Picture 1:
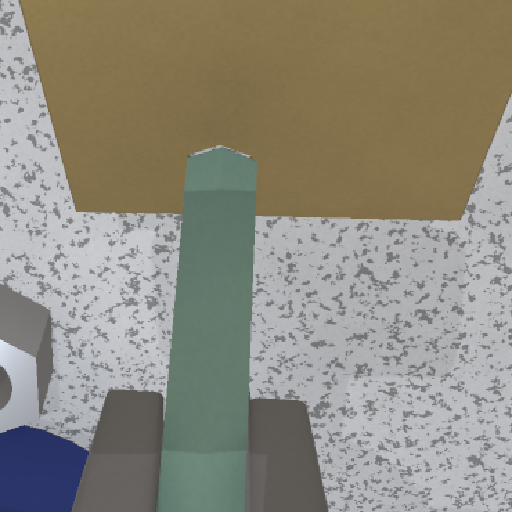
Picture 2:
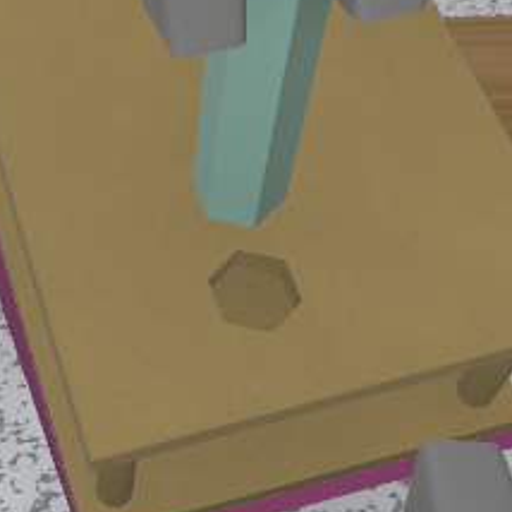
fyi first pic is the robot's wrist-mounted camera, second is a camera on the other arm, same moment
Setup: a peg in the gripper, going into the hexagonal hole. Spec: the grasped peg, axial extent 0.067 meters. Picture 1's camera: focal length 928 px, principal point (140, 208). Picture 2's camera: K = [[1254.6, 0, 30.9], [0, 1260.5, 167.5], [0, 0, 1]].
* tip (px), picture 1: (221, 167)
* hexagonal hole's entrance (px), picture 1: (220, 166)
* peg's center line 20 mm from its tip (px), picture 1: (214, 293)
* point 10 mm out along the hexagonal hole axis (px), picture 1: (217, 222)
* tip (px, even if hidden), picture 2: (238, 191)
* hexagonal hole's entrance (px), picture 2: (254, 290)
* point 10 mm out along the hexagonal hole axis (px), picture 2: (266, 250)
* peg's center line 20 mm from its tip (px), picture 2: (255, 90)
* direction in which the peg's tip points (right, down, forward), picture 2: [0.05, 0.55, 0.84]
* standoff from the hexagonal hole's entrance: 7 mm
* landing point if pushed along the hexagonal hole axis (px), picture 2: (231, 220)
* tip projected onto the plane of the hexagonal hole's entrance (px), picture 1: (223, 128)

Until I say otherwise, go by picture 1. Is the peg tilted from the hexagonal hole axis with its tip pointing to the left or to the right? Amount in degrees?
right, 1 degree

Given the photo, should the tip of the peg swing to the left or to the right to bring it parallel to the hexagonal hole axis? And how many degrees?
left, 1 degree

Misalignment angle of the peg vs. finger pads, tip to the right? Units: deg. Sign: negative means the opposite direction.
1

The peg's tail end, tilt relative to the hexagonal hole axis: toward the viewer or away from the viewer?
toward

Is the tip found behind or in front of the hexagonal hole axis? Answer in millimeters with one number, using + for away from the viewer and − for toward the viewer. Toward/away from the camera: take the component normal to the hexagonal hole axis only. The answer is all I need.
-10

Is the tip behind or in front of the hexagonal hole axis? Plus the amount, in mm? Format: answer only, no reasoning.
in front, 10 mm
